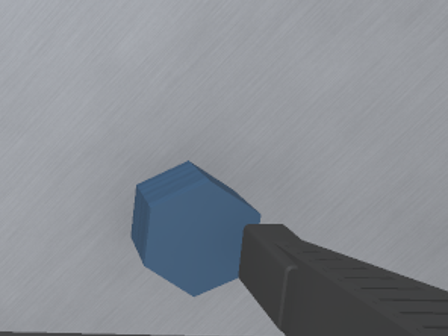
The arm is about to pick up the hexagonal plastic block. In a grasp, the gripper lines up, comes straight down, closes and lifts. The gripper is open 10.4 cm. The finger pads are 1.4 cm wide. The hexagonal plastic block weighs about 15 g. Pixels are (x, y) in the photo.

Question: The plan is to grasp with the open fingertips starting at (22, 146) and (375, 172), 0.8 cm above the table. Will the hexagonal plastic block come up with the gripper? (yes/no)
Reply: no
